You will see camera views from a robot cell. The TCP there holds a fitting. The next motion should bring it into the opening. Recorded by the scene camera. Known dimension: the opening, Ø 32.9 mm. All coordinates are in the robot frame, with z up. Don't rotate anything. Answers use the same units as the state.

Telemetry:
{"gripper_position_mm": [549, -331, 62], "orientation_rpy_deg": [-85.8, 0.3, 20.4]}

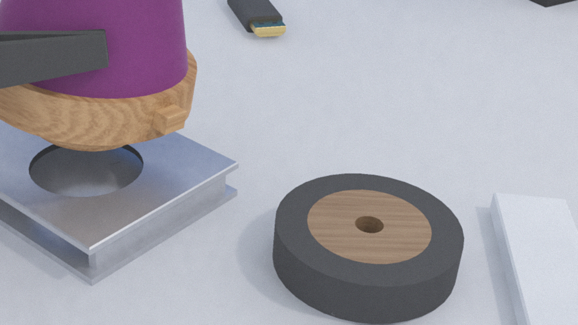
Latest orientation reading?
[-85.8, 0.3, 20.4]
